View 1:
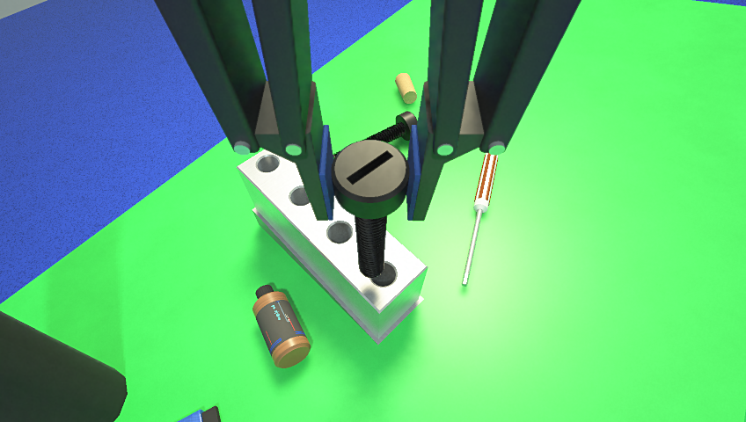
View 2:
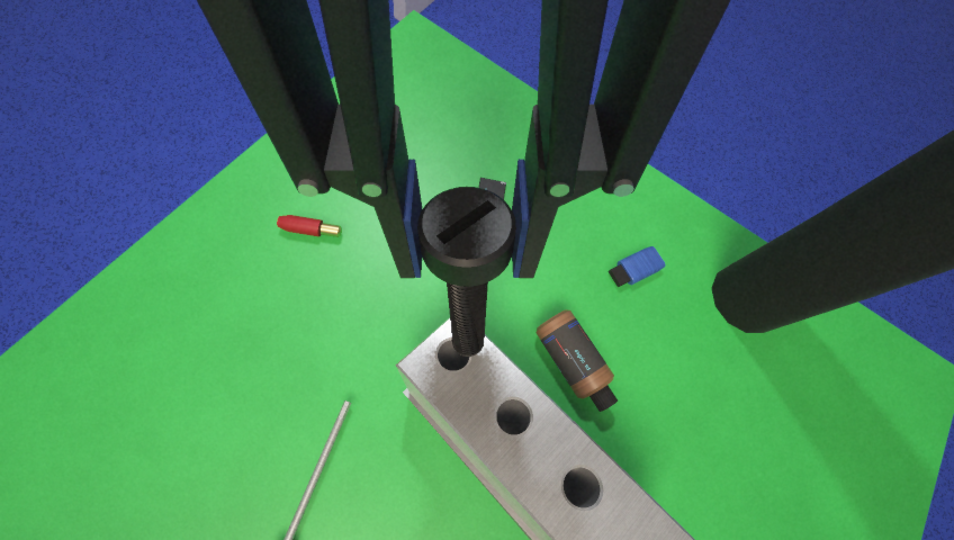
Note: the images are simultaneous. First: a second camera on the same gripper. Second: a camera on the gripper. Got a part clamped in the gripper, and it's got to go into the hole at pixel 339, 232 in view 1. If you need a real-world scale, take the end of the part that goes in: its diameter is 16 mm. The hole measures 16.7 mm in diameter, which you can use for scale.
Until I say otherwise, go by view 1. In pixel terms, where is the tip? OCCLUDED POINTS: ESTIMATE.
[371, 266]

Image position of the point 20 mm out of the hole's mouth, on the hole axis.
[337, 216]

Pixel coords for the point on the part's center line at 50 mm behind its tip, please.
[370, 228]

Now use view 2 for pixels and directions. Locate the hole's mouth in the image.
[513, 416]

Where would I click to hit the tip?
[468, 341]

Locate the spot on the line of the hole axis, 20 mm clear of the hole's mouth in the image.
[517, 408]

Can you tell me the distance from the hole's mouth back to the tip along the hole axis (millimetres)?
14.7 mm

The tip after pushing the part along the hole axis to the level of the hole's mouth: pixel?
[468, 351]

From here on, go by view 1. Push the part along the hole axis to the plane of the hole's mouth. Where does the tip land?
[371, 276]

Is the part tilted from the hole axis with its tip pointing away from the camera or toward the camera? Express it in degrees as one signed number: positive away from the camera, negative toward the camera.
2

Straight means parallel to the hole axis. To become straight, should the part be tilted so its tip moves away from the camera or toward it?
It should be tilted so its tip moves toward the camera.

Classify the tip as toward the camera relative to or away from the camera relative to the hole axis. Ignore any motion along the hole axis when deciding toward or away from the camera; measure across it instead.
Toward

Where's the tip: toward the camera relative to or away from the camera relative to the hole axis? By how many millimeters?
Toward, 34.9 mm

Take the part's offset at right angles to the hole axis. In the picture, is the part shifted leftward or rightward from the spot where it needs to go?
It's shifted rightward.

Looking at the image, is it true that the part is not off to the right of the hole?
No
